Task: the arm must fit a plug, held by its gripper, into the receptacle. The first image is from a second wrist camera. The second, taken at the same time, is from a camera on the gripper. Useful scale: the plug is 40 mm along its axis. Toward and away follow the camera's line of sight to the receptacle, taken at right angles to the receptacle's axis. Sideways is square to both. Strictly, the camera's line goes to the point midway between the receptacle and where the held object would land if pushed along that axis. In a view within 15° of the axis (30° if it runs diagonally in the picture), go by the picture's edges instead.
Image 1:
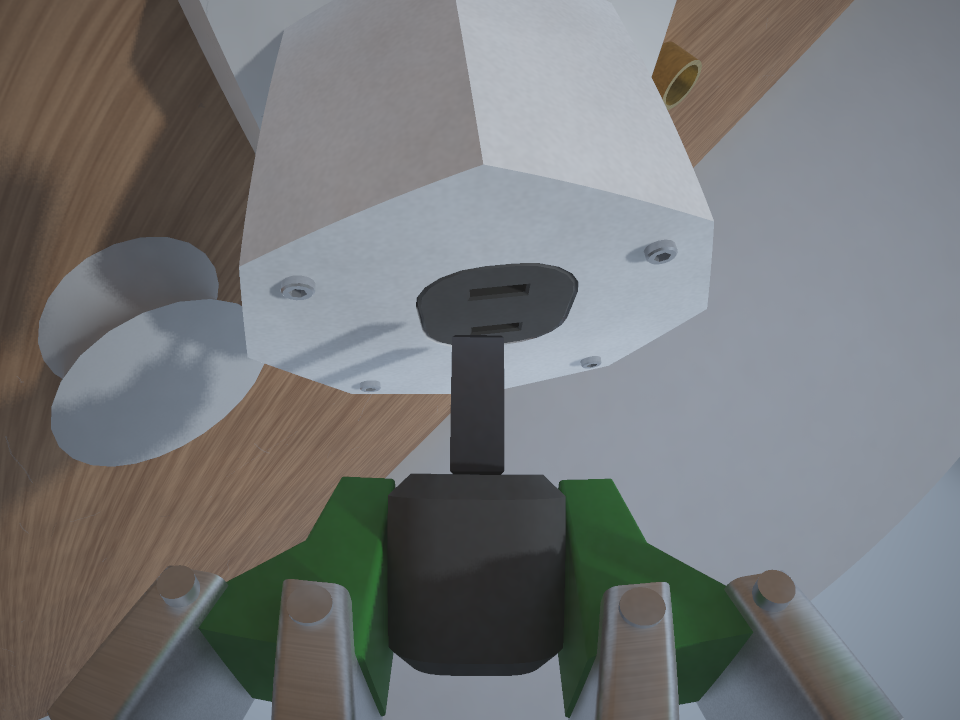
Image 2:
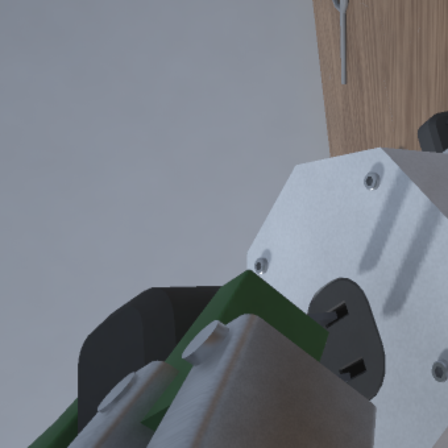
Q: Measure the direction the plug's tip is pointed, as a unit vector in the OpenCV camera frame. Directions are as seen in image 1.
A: [0.01, -0.97, 0.22]

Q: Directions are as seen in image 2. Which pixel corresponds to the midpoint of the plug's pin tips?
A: [333, 350]

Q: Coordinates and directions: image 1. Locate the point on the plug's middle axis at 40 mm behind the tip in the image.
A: [475, 645]

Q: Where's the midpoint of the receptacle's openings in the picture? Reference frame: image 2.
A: [343, 341]

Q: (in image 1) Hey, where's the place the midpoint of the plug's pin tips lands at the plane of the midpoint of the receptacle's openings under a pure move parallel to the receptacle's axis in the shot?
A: [473, 310]

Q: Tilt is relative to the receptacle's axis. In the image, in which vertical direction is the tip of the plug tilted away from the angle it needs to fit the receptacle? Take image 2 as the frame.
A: Down

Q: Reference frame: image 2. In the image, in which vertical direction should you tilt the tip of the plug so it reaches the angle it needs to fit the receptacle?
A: Up

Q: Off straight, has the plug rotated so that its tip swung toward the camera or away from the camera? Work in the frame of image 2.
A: Away from the camera

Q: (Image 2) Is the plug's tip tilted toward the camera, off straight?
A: No.

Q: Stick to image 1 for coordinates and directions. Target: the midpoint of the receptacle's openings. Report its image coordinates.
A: [496, 312]

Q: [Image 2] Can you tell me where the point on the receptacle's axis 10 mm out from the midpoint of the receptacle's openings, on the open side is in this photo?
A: [304, 354]

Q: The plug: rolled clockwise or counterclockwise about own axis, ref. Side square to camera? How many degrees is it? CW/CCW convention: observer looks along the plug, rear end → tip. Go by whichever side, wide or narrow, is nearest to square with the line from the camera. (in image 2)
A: Counterclockwise, 14°

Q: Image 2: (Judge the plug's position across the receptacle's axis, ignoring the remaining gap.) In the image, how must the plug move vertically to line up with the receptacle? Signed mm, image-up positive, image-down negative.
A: +1.0 mm

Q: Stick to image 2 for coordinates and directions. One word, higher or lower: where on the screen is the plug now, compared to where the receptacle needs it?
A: lower

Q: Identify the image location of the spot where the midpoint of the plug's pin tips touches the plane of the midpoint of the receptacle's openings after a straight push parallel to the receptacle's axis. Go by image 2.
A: [355, 343]

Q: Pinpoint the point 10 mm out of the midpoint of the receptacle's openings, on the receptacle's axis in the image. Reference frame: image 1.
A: [506, 379]

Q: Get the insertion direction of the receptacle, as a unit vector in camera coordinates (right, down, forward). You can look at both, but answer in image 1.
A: [-0.11, -0.94, 0.32]

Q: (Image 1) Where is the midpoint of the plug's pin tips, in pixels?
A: [477, 348]

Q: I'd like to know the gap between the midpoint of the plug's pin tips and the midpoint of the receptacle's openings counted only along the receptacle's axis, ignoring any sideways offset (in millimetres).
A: 5.7 mm

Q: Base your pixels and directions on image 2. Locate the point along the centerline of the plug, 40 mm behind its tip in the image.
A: [113, 389]

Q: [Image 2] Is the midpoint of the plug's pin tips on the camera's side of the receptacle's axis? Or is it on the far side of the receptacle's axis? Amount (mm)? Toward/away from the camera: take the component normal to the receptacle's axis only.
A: Camera's side, 3.5 mm

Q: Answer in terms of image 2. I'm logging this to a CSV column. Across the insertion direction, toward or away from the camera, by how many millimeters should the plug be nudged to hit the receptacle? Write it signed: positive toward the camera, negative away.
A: -3.5
